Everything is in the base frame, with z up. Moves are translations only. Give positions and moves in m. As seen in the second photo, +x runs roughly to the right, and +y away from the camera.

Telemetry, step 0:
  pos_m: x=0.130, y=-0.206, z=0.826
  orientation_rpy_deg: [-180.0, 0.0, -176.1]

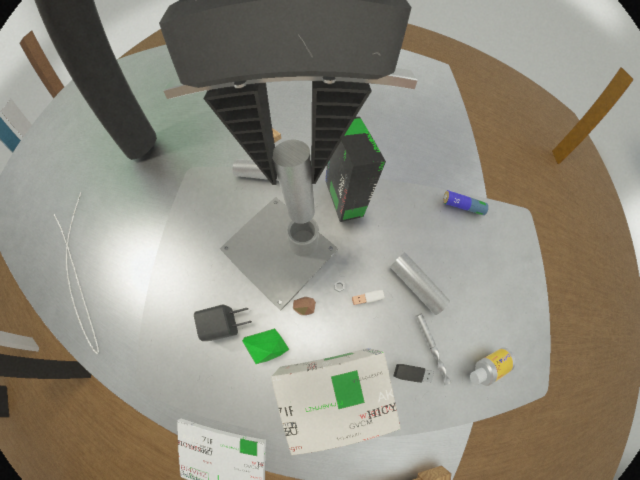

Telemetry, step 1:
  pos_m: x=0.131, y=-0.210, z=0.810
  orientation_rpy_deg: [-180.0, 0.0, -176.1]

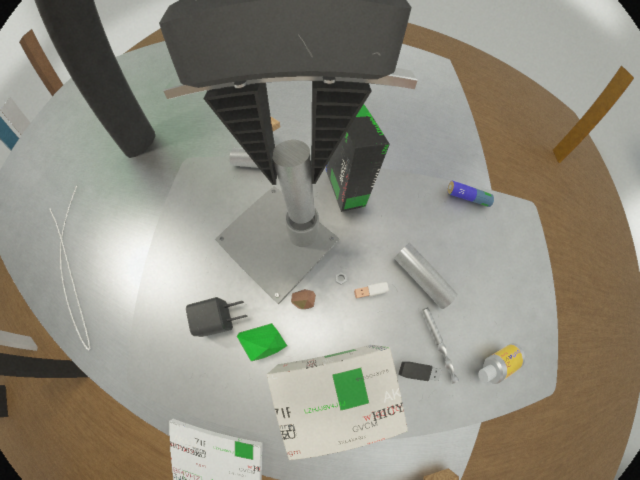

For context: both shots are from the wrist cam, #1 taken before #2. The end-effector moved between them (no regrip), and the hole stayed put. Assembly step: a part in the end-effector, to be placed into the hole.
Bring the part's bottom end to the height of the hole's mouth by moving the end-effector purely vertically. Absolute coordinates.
x=0.131, y=-0.210, z=0.803

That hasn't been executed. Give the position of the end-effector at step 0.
x=0.130, y=-0.206, z=0.826

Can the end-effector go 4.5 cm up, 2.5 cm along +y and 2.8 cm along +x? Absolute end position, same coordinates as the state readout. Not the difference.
x=0.159, y=-0.185, z=0.855
